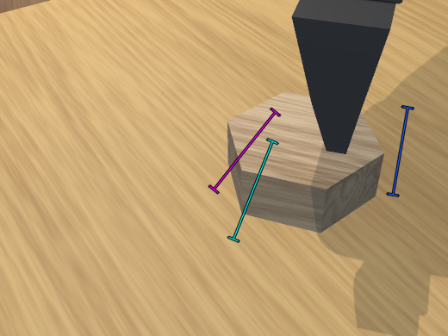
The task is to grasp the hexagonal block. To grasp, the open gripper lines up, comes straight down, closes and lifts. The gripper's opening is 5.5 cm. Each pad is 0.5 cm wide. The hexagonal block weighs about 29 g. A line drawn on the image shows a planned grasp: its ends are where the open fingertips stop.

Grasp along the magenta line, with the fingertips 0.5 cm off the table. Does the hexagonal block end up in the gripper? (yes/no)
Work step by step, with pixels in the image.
Open fingertips: (213, 189) and (275, 112)
Way in: clear.
The fingers overlap it by 1.6 cm from their tips.
They meet a corner or a slope.
That's too steep for friction to hold.
Answer: no
